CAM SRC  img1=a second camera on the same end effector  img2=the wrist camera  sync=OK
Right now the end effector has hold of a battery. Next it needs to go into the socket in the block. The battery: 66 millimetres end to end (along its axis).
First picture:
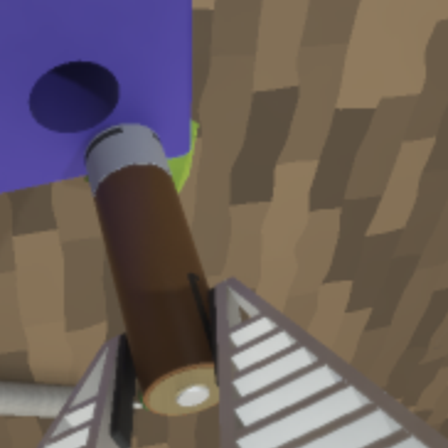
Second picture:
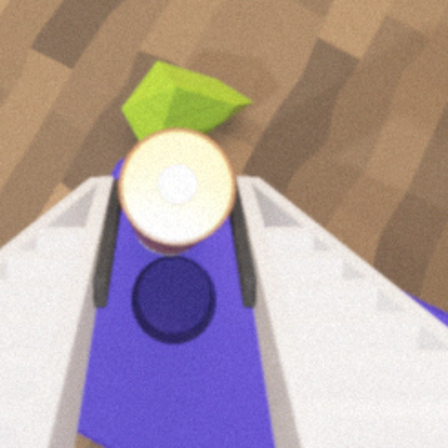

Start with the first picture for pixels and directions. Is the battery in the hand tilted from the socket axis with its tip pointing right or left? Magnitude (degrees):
Right, 1°
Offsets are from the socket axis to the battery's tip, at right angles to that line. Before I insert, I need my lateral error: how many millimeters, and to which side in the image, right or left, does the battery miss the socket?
7 mm, right
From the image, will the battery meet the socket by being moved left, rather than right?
Yes
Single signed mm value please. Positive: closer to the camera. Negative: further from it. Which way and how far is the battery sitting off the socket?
-18
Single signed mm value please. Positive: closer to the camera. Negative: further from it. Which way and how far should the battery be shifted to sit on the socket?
18
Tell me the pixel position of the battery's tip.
(122, 152)
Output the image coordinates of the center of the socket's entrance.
(74, 98)
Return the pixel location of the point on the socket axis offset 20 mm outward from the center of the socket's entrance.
(91, 158)
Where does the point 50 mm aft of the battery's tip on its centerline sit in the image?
(172, 327)
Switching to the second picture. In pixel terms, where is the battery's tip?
(169, 216)
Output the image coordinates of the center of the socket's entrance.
(173, 299)
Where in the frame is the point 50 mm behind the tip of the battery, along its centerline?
(174, 195)
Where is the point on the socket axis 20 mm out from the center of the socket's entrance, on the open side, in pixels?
(173, 302)
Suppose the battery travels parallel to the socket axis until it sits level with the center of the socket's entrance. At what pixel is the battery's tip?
(169, 217)
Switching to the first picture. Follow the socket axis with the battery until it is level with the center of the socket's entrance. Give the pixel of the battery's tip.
(120, 144)
